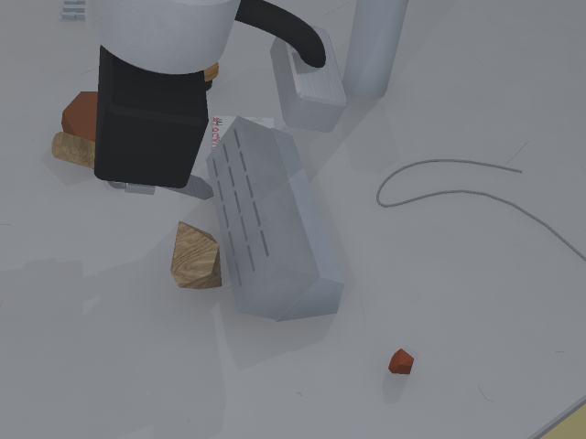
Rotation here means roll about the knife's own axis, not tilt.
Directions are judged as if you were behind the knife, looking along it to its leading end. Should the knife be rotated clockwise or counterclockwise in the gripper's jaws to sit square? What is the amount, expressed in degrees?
clockwise, 10 degrees
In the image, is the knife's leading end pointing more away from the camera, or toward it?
away
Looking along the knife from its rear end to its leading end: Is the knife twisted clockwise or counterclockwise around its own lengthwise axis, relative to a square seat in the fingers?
counterclockwise
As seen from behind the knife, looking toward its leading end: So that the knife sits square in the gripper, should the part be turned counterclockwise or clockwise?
clockwise
